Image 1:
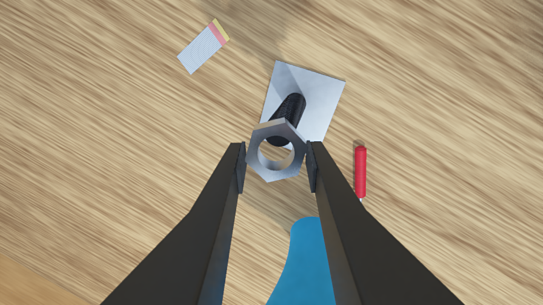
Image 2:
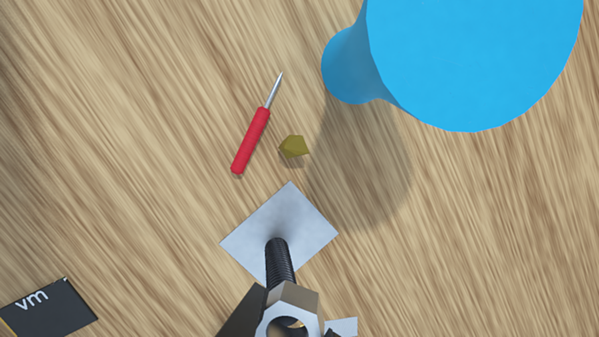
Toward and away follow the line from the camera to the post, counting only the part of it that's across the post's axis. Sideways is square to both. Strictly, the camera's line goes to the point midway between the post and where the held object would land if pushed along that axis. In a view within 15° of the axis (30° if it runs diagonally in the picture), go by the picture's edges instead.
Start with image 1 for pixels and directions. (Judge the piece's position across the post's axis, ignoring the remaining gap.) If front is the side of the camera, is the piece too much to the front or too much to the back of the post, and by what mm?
Too much to the back, 5.3 mm.

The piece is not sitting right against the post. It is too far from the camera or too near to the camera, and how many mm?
Too far from the camera, by 5.3 mm.

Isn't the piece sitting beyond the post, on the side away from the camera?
Yes

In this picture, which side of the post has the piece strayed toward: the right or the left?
It has strayed toward the right.

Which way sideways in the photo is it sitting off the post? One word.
right

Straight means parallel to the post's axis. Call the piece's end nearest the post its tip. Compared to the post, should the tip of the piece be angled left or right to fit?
Right.

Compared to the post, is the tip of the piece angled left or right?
Left.

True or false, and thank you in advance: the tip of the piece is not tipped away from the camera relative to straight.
False

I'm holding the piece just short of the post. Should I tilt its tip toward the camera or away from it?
Toward the camera.
